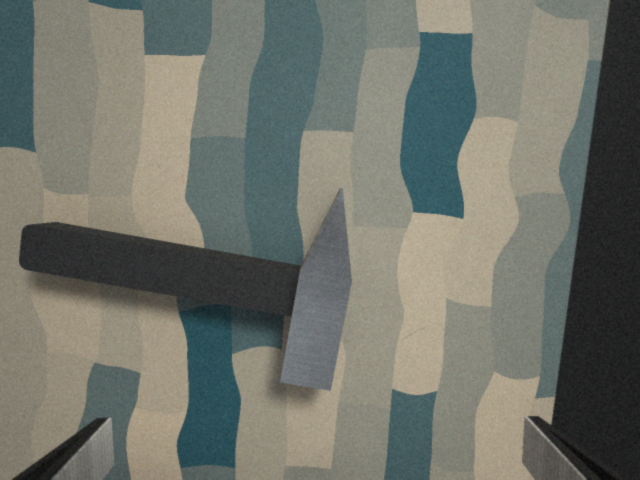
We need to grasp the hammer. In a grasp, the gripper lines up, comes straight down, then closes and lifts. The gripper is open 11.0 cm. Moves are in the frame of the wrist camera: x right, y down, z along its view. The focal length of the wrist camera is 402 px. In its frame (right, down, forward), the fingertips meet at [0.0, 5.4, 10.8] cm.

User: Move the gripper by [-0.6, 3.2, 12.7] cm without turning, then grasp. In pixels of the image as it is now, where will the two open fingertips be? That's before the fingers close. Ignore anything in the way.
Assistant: [215, 387] and [403, 387]

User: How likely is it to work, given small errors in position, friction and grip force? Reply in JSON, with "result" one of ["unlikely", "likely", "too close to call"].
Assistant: {"result": "unlikely"}
